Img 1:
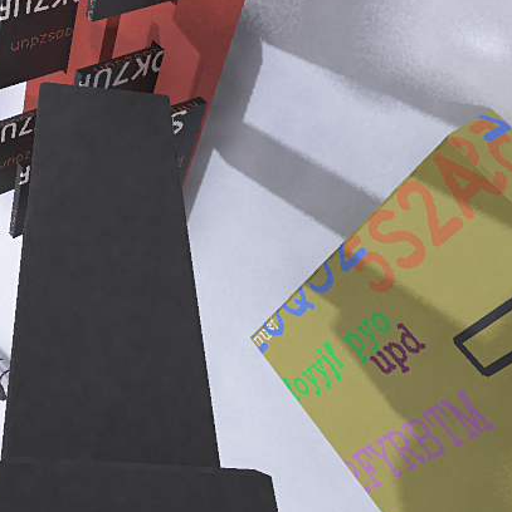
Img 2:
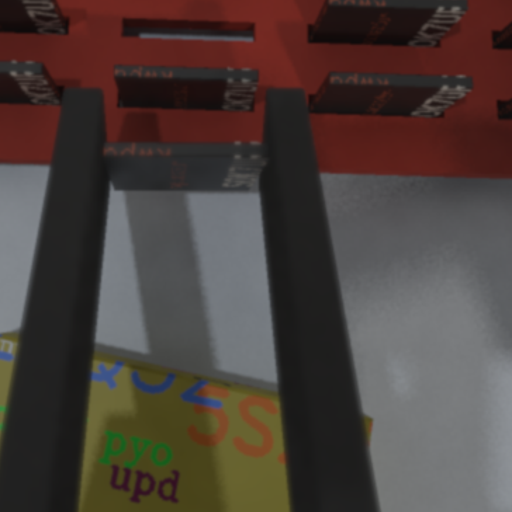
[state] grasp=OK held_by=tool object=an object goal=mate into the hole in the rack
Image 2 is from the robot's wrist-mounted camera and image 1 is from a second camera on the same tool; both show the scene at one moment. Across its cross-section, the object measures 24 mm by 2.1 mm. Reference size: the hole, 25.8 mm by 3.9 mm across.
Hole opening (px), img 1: [105, 58]
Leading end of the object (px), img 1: [189, 148]
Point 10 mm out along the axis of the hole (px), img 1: [67, 70]
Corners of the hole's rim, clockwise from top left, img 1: [110, 3], [121, 13], [101, 108], [91, 99]
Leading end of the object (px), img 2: [181, 185]
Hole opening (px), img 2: [188, 29]
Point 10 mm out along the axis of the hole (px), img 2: [188, 12]
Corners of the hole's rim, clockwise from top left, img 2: [122, 17], [255, 22], [255, 41], [121, 36]
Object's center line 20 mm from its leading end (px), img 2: [184, 164]
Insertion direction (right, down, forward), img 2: [-0.03, 0.28, 0.96]
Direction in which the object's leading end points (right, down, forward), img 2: [-0.05, 0.31, 0.95]
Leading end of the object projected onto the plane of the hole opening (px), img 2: [181, 186]
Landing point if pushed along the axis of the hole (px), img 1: [198, 144]

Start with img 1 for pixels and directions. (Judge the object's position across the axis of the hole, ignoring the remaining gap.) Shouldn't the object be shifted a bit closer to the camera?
No

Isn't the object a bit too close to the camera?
Yes

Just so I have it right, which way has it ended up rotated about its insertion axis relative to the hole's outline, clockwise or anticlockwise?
Anticlockwise

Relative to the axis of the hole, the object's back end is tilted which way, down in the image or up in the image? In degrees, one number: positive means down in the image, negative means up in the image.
-2

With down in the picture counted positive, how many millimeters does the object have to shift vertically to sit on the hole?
-23.2 mm

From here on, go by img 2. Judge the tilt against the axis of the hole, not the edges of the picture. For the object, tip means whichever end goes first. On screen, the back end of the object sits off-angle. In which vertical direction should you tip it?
Down

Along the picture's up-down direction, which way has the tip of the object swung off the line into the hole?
Downward

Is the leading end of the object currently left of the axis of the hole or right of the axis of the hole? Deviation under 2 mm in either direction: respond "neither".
neither

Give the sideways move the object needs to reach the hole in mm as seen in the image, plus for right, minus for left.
+1.1 mm
